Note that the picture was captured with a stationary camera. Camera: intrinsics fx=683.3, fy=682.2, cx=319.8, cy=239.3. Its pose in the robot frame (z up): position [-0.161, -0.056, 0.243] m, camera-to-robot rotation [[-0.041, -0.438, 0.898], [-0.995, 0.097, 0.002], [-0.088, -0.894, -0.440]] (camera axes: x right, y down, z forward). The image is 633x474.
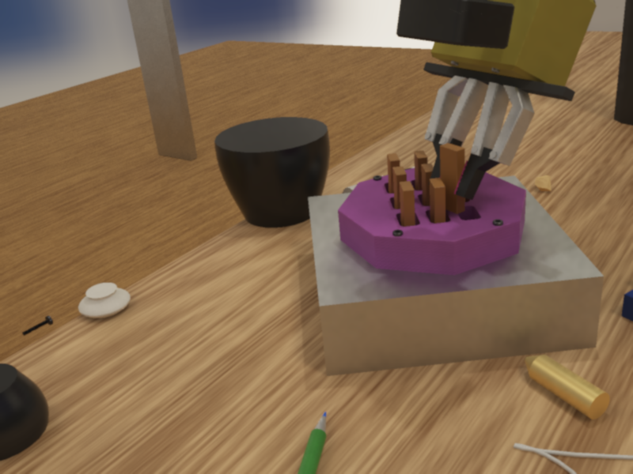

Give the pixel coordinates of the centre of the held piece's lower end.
(452, 209)

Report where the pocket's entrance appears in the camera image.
(467, 212)

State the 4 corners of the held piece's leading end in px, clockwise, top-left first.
(440, 207), (448, 204), (465, 211), (457, 214)

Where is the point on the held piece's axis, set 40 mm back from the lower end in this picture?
(452, 151)

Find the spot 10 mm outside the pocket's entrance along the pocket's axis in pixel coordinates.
(467, 198)

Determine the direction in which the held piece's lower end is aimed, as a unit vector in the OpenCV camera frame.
[0.09, 0.89, 0.44]

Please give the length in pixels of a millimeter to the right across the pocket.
1.6

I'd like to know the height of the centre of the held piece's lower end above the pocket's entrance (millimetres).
1.5 mm

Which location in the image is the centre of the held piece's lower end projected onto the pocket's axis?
(467, 210)

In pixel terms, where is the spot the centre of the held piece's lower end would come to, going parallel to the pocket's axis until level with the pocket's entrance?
(452, 211)

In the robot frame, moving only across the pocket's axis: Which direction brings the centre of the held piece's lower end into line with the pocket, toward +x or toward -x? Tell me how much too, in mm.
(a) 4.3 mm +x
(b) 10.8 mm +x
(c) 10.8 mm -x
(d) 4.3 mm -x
d

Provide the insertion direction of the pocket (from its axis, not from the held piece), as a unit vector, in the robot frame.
[0.00, 0.00, -1.00]

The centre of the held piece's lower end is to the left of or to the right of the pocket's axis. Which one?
left

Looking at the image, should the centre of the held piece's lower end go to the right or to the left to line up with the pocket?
right

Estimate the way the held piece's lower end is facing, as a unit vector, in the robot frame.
[0.00, 0.00, -1.00]

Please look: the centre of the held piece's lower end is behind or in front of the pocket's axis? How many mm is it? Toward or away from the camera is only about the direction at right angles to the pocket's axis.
behind, 2.2 mm

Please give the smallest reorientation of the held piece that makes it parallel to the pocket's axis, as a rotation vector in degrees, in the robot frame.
[0, 0, 0]

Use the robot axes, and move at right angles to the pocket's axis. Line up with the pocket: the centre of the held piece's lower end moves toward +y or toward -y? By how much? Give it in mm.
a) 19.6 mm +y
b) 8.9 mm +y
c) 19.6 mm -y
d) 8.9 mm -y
d

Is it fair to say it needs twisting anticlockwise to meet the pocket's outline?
No

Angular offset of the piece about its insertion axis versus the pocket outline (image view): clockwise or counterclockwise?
counterclockwise
